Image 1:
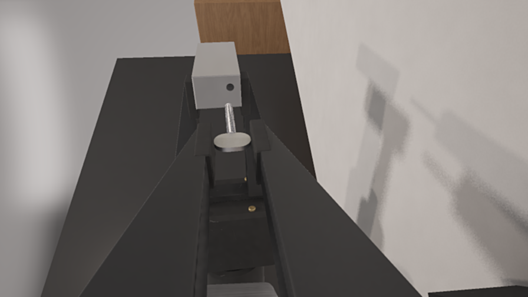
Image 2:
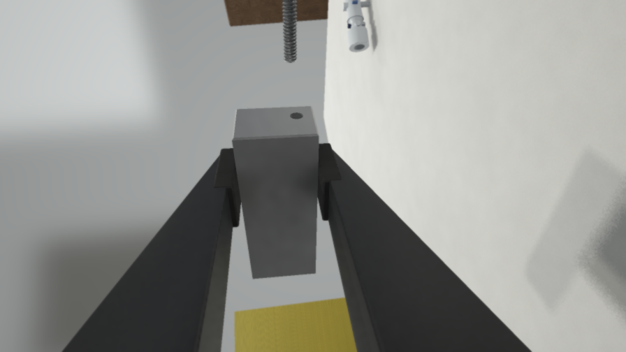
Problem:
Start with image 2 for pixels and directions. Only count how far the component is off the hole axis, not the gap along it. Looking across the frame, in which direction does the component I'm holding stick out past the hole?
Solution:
To the left.

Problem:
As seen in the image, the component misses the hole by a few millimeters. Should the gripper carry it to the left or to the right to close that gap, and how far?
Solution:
To the right, 1.5 mm

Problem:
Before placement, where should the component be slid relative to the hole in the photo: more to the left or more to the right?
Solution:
It should be slid more to the right.

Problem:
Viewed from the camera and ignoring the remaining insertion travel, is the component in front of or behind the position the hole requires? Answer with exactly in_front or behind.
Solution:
in_front

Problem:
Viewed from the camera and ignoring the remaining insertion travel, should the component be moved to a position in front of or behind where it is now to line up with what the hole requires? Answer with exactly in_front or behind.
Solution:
behind
